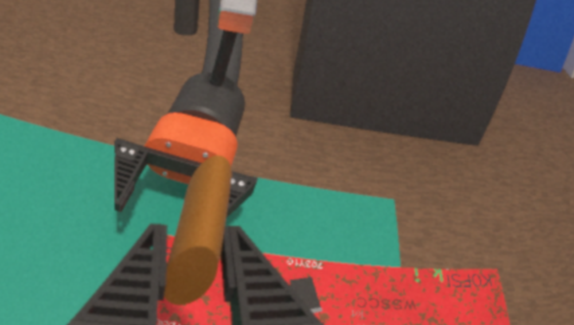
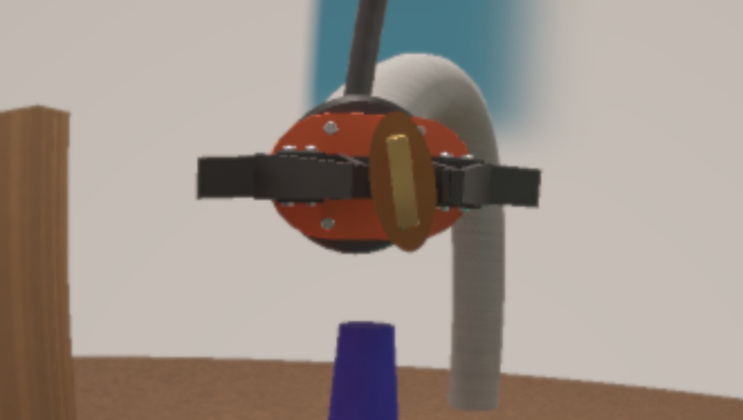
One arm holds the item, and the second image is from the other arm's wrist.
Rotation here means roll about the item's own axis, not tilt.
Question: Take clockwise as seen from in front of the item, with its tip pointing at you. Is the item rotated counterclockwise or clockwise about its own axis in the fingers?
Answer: Counterclockwise
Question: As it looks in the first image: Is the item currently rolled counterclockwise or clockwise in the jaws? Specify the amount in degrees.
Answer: Clockwise, 10°
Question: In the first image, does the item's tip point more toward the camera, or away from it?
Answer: Away
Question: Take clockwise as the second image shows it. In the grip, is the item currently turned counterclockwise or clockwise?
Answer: Counterclockwise
